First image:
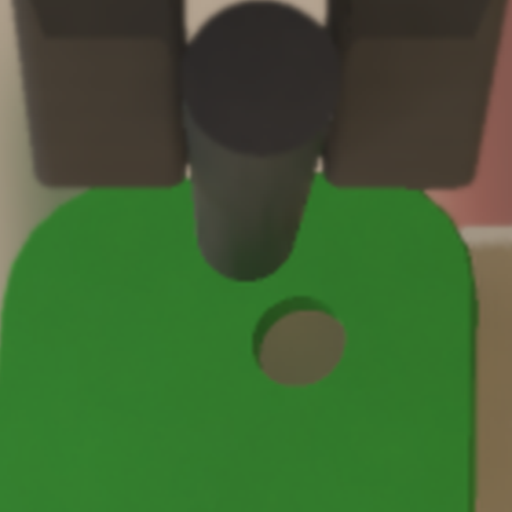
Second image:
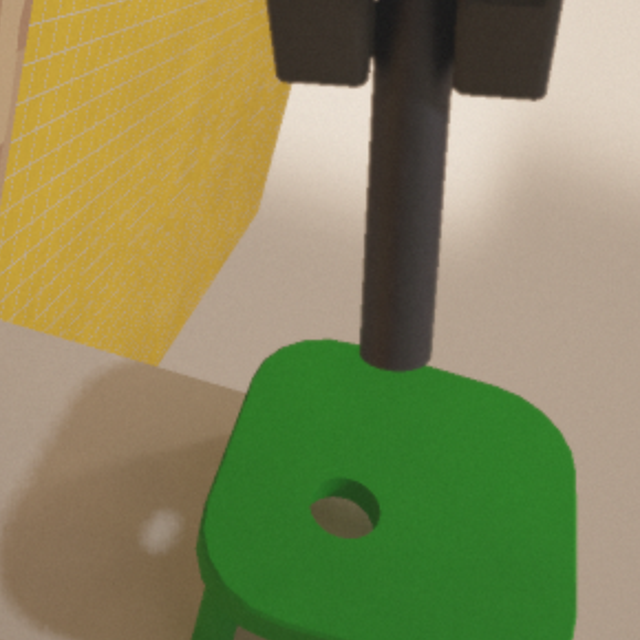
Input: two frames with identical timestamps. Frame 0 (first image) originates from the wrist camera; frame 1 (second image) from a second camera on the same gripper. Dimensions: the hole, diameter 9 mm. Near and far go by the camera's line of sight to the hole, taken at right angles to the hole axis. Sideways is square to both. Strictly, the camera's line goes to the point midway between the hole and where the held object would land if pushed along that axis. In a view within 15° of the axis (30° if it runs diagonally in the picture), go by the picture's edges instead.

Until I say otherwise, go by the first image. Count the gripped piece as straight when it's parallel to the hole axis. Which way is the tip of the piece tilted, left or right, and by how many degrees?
Left, 5 degrees
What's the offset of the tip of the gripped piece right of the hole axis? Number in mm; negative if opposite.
0.6
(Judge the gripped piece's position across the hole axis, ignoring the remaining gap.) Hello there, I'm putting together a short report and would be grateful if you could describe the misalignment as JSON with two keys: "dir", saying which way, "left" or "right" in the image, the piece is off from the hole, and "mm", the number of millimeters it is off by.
{"dir": "right", "mm": 0.6}
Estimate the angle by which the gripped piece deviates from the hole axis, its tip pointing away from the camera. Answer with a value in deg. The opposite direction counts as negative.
18
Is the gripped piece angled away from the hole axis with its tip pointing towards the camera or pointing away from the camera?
Away
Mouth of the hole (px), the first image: (298, 341)
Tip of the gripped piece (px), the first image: (246, 232)
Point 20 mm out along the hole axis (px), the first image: (254, 264)
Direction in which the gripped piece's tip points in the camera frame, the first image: [0.00, 0.05, 1.00]
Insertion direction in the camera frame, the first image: [0.23, 0.28, 0.93]
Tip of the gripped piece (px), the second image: (395, 353)
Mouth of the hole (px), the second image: (345, 507)
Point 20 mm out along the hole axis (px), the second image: (385, 398)
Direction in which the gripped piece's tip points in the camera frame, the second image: [-0.05, 0.93, 0.37]
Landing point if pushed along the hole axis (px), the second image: (339, 505)
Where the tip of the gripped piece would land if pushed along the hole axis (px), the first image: (306, 340)
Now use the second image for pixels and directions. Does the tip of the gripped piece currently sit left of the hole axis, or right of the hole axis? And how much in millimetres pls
Left, 0.7 mm
